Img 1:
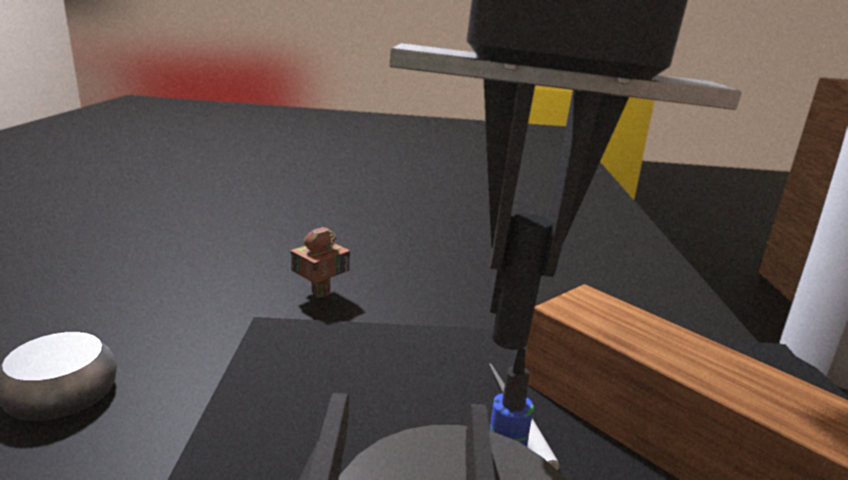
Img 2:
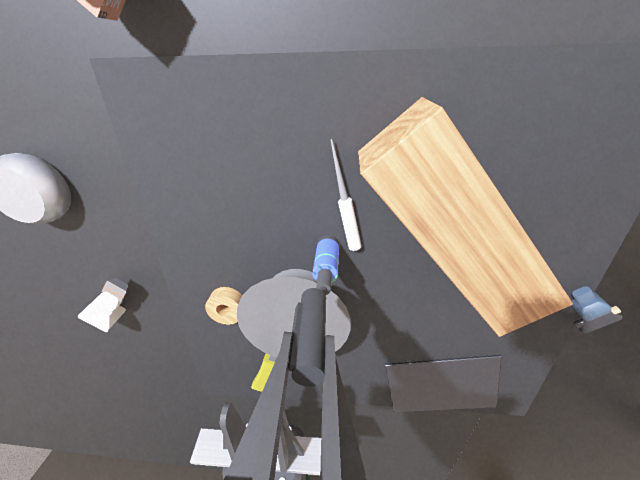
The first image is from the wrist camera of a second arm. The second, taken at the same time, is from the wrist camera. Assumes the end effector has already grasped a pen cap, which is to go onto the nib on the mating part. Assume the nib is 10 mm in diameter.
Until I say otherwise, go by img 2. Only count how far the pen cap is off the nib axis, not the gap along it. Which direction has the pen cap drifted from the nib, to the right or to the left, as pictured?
It has drifted to the left.
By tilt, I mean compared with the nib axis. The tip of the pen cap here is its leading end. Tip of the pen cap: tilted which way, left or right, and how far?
3° to the left
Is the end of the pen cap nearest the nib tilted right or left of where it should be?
left
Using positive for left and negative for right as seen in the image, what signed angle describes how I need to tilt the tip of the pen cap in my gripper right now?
-3°
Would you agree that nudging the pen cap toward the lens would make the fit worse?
Yes
